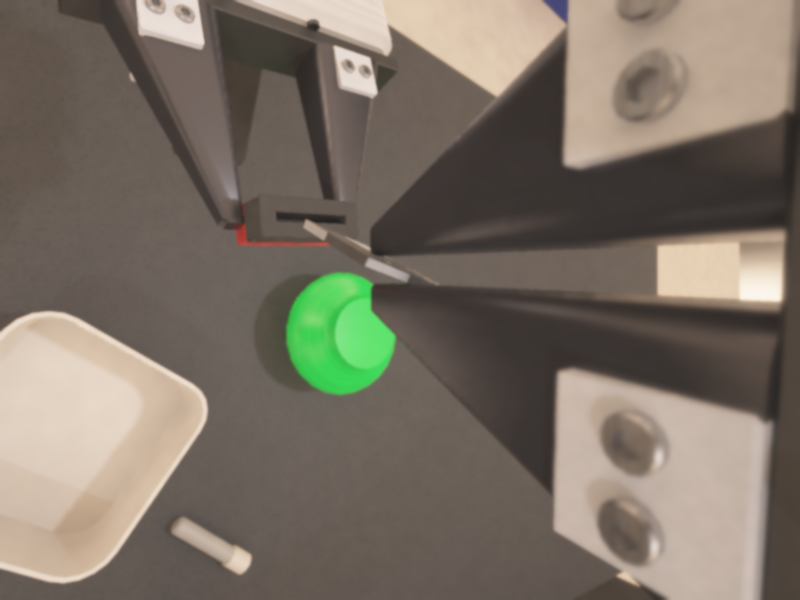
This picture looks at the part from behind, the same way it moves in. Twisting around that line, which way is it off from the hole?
Clockwise.
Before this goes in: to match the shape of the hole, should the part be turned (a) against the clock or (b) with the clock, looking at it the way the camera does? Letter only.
a
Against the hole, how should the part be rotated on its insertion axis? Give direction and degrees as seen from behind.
Anticlockwise 20°
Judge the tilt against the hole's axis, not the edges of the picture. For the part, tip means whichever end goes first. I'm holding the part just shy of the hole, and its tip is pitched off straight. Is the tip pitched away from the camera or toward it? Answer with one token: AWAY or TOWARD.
AWAY
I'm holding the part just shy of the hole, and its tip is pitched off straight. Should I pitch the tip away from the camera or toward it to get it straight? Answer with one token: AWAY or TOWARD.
TOWARD
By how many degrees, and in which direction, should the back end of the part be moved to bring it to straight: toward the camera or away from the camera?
11°, away from the camera
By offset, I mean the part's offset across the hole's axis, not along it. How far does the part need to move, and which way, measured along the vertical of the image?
8.3 mm toward the top
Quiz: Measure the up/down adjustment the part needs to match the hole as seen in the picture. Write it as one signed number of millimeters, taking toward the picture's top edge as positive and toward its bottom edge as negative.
+8.3 mm
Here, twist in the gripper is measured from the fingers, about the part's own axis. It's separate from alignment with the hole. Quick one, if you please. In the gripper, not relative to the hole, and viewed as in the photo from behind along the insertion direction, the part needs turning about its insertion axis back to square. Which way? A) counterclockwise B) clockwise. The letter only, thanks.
A
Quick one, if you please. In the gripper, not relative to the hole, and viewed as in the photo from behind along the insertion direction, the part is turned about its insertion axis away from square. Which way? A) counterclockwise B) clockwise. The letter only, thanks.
B
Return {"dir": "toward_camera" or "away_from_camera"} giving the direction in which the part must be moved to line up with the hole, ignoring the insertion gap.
{"dir": "away_from_camera"}
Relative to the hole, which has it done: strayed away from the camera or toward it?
toward
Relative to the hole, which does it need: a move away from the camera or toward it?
away
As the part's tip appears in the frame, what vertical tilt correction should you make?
Tip tilted down
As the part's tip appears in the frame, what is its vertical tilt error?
Tip tilted up
